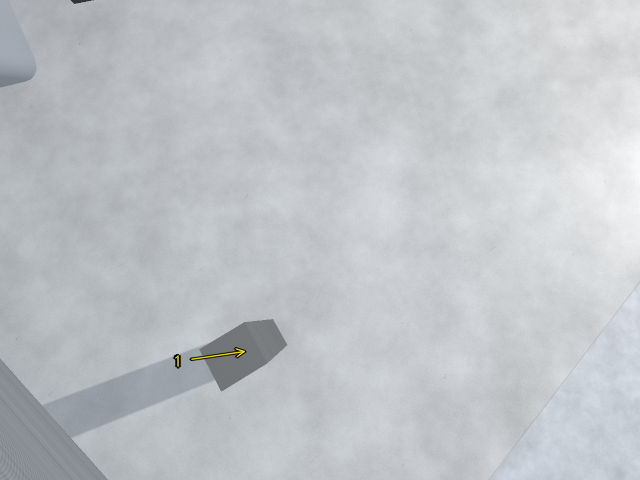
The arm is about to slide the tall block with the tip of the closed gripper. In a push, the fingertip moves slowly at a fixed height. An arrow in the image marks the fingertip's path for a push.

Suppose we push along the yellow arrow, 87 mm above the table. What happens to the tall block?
It starts to tip over.
